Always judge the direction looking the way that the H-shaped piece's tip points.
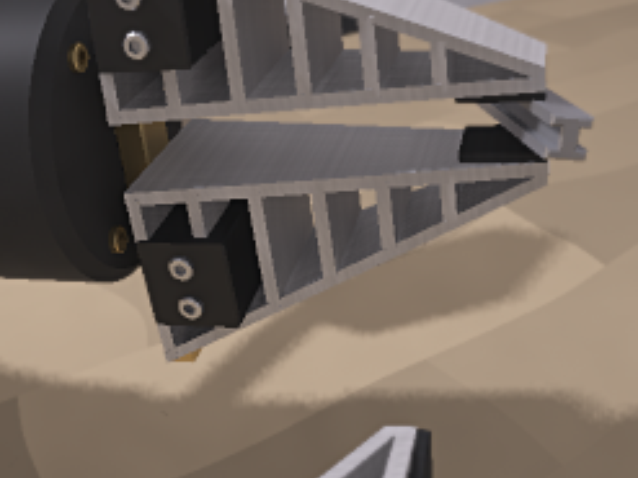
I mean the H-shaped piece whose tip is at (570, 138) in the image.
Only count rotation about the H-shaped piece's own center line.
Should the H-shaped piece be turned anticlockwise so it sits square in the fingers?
No
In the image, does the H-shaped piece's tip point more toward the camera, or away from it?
Toward
